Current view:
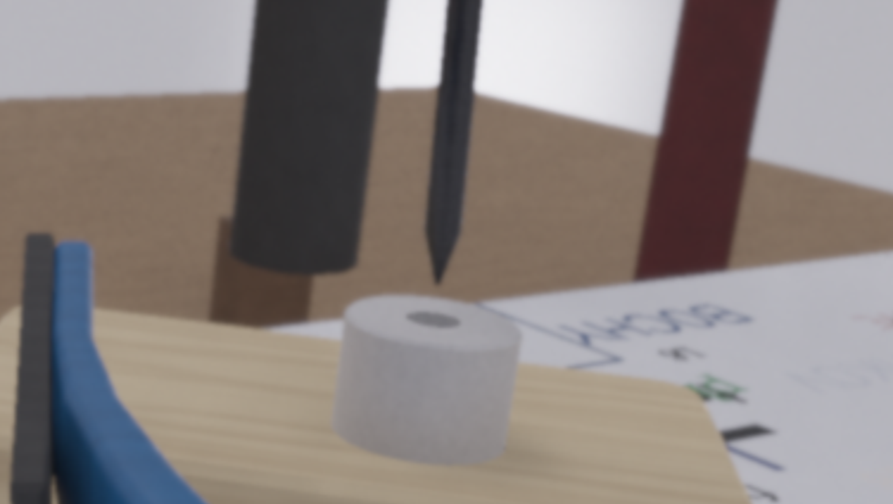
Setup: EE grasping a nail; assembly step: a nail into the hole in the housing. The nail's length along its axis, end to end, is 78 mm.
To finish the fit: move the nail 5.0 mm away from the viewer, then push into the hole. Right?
Not yet. That move goes the wrong way. Swing the nail's top 2.3° to the right, pivoting on its lower end. Shift the nail 5.0 mm toward the viewer. Then slide it straight in.
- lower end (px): (437, 284)
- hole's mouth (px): (433, 319)
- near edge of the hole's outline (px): (432, 326)
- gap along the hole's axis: 2.4 mm
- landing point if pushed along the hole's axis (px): (434, 307)
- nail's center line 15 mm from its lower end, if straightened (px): (456, 144)
